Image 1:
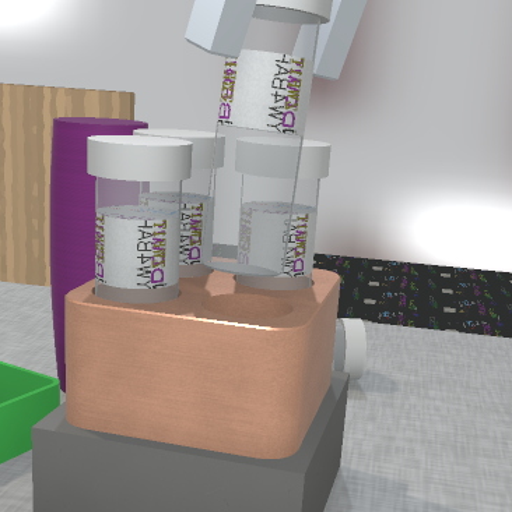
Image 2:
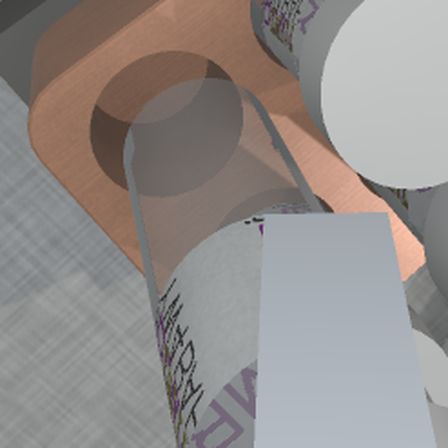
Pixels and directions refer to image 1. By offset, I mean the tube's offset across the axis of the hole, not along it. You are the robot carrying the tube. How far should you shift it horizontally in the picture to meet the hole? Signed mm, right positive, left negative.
+2.7 mm
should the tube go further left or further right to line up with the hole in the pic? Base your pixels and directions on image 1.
further right
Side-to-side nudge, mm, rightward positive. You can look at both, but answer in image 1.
2.7 mm
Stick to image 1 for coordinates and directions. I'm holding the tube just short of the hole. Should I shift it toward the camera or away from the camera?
I should shift it toward the camera.
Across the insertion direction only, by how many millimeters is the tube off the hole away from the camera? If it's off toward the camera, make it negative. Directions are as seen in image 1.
+3.1 mm
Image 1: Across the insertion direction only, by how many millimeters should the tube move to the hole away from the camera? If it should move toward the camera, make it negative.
-3.1 mm
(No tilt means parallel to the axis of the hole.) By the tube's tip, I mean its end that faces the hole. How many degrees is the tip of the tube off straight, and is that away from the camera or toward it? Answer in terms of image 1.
5°, toward the camera
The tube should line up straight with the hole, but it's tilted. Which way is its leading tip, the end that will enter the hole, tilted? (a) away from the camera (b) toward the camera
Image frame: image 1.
b
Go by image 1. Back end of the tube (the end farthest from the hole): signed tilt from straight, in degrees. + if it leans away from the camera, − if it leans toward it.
5°
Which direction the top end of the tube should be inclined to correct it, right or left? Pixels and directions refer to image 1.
It should be inclined to the left.
